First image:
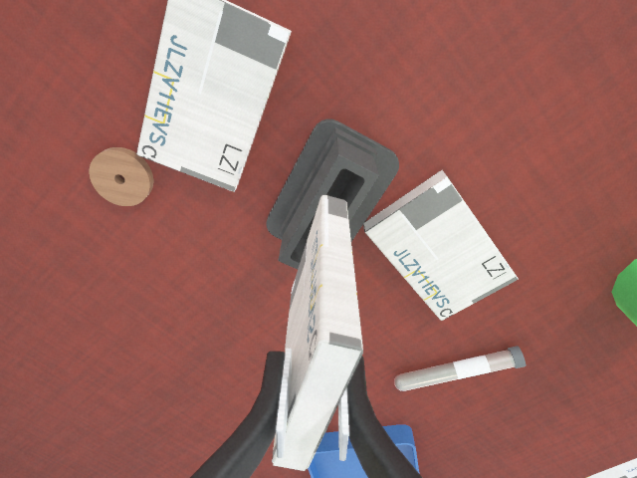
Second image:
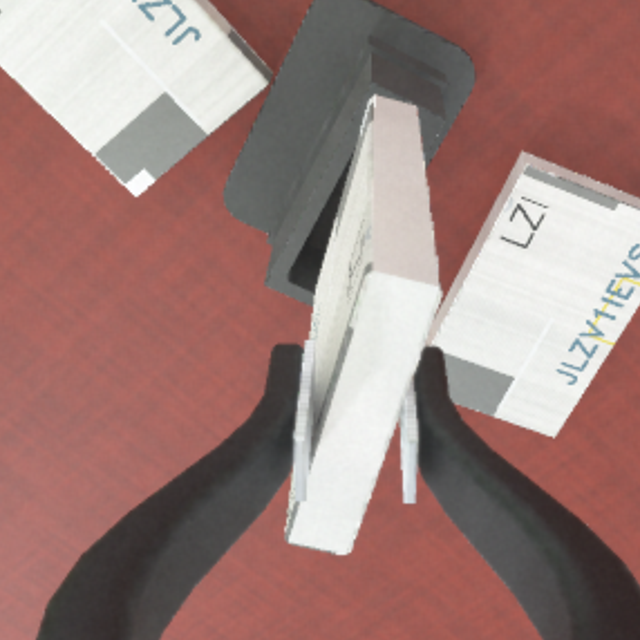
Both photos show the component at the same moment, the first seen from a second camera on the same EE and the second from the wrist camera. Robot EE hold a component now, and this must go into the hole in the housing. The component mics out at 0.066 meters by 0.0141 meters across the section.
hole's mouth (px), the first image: [325, 221]
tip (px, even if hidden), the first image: [317, 249]
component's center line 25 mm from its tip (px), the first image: [316, 275]
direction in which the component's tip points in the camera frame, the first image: [0.02, -0.50, 0.86]
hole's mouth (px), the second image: [350, 206]
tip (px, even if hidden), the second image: [364, 205]
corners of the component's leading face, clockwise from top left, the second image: [372, 94], [418, 107], [357, 304], [315, 294]
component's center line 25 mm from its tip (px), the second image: [363, 243]
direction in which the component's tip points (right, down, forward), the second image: [0.01, -0.45, 0.89]
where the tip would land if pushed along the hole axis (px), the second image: [364, 182]
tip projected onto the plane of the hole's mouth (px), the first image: [317, 233]
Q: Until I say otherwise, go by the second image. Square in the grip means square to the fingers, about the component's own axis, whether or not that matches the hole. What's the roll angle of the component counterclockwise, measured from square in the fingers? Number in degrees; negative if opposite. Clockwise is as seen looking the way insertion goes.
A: -14
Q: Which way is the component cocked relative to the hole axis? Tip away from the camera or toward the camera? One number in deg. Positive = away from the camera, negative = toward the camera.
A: 0
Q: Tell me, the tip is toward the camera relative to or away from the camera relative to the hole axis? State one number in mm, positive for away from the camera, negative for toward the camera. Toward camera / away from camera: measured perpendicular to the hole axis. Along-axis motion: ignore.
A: -8.5
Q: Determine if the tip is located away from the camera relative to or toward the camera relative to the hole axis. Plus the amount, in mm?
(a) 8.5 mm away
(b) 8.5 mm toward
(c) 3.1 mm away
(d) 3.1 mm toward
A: b
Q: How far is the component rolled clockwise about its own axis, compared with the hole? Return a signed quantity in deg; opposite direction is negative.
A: -12
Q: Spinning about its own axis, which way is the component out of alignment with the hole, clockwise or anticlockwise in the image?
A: It's out anticlockwise.
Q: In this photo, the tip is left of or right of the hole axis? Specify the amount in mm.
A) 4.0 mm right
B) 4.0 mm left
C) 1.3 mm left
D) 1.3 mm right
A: A
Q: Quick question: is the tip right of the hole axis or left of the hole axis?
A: right
